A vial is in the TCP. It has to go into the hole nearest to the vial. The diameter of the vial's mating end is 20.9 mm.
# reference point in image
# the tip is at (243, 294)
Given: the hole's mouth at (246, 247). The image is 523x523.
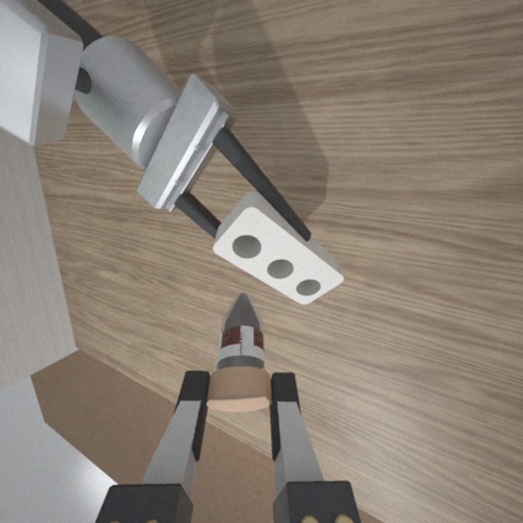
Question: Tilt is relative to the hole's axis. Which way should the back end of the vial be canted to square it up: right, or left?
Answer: It should be canted left.
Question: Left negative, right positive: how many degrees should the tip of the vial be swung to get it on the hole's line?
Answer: 2°
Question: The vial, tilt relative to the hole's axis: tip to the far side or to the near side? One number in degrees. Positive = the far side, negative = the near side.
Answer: -2
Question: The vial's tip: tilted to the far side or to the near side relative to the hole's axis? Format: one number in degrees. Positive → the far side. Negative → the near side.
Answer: -2
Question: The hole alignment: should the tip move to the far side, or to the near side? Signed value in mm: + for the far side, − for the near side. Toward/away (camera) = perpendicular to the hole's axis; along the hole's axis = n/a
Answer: 2.9
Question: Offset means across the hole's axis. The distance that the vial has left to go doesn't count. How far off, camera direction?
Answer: 2.9 mm too close to the camera.
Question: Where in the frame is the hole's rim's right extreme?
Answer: (261, 248)
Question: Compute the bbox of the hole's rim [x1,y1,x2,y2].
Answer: [232, 234, 261, 258]
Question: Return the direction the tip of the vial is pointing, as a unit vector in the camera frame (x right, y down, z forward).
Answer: [-0.04, -0.67, 0.74]
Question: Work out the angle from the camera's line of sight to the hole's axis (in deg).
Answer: 36°
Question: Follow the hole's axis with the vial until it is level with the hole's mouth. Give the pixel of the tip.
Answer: (246, 244)
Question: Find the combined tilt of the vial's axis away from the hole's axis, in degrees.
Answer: 2°
